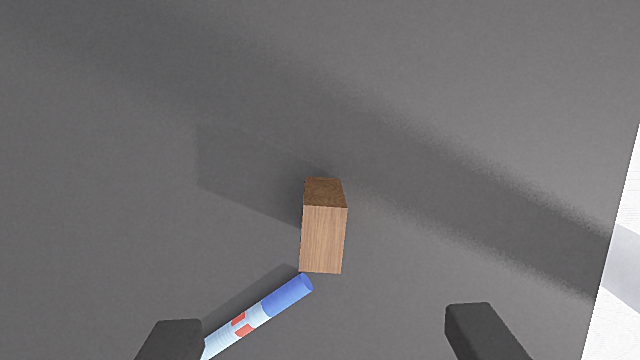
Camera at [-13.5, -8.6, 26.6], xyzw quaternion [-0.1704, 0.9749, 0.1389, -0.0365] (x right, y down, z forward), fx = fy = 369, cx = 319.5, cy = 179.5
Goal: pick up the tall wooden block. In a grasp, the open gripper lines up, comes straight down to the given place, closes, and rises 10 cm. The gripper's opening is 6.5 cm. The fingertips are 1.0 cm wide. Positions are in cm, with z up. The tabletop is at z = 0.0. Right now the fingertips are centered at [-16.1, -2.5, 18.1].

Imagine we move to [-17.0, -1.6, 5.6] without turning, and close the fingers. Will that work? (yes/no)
yes
